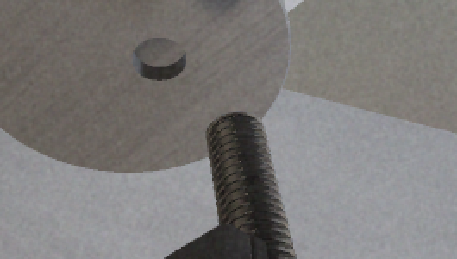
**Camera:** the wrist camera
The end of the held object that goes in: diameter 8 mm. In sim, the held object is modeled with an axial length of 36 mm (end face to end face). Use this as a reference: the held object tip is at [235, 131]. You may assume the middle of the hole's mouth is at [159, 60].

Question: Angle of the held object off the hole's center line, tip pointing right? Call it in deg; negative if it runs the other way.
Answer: -3

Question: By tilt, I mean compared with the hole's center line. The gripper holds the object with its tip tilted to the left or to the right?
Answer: The tip is tilted to the left.

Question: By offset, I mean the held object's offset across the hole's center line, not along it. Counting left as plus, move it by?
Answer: 10 mm

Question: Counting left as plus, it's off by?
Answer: -10 mm

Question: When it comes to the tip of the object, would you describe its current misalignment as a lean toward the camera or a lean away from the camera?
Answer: Away
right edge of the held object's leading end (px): [264, 128]
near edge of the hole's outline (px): [156, 37]
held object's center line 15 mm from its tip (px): [252, 221]
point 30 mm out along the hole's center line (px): [159, 224]
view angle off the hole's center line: 40 deg

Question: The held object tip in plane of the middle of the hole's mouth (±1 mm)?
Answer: no
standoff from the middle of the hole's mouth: 16 mm
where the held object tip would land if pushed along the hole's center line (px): [226, 55]
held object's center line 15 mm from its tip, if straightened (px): [245, 224]
